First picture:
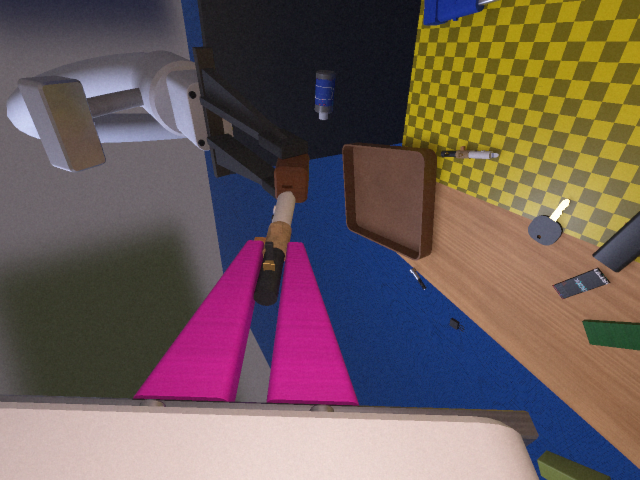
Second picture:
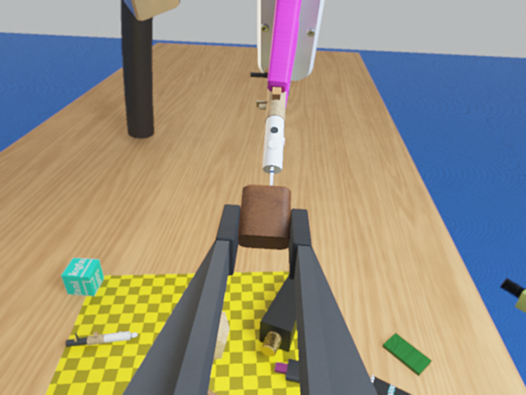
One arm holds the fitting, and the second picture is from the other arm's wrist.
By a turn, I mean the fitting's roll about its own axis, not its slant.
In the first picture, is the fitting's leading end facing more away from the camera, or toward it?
Away
